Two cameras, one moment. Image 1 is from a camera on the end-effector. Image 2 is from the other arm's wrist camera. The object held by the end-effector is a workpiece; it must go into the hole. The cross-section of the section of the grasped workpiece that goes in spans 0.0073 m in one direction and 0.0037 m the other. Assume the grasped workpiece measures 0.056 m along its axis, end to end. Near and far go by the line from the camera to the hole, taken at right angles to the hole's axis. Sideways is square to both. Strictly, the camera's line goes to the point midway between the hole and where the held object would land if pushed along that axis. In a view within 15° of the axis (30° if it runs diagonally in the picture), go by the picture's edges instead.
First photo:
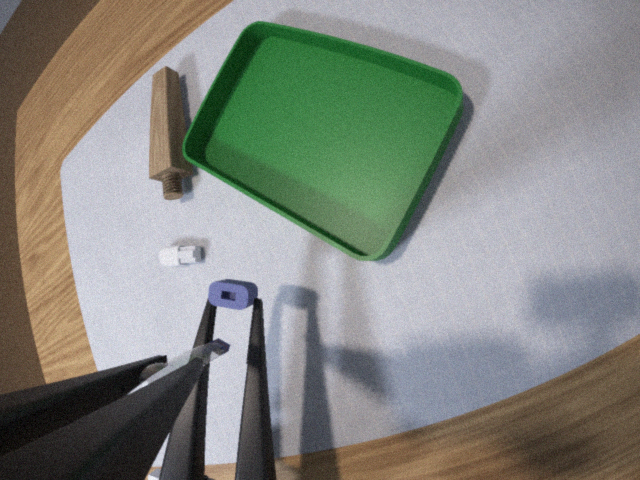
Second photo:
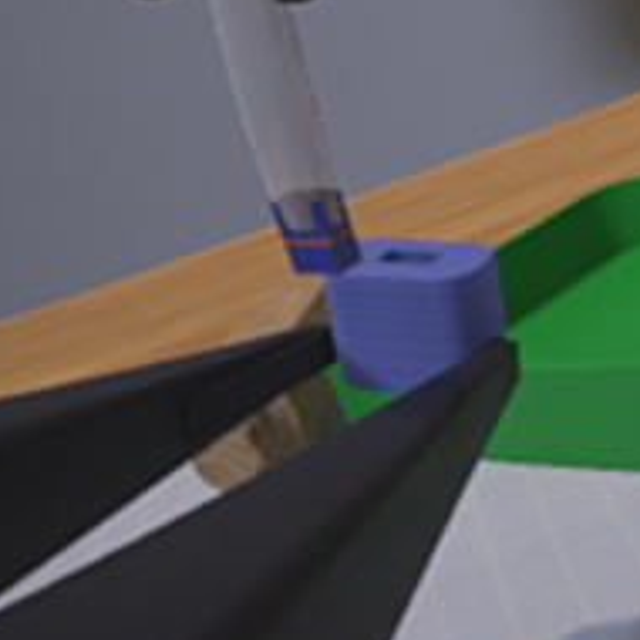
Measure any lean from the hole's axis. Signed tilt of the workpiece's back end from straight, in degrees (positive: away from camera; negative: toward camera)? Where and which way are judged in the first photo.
+9.3°

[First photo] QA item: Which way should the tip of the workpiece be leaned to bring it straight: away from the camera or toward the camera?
The tip should be leaned 9.3° away from the camera.

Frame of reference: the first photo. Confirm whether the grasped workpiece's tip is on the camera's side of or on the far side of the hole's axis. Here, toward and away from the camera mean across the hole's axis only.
far side

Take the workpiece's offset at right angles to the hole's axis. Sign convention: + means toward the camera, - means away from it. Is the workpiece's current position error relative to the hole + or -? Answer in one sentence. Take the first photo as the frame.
The error is -.

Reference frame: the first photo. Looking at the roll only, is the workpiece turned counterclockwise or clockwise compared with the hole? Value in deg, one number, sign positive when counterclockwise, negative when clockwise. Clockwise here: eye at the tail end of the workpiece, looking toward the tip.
-14.5

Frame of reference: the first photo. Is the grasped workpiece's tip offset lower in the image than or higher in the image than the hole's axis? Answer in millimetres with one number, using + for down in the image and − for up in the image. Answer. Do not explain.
+20.4

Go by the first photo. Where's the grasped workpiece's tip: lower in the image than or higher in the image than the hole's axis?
lower

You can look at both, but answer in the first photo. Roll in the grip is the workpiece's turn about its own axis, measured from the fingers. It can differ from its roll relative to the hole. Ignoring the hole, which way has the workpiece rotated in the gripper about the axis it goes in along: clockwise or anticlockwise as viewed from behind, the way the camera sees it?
clockwise
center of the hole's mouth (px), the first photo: [228, 295]
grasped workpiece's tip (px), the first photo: [223, 344]
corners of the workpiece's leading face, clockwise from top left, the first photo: [218, 337], [230, 344], [228, 351], [216, 344]
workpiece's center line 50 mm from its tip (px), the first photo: [154, 377]
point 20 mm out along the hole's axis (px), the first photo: [211, 301]
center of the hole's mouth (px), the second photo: [409, 256]
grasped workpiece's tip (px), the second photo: [328, 267]
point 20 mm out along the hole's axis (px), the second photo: [389, 99]
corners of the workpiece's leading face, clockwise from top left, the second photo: [294, 274], [317, 260], [363, 261], [341, 275]
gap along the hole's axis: 7.4 mm
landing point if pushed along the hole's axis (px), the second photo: [340, 332]
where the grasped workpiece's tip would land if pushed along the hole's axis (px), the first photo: [229, 340]
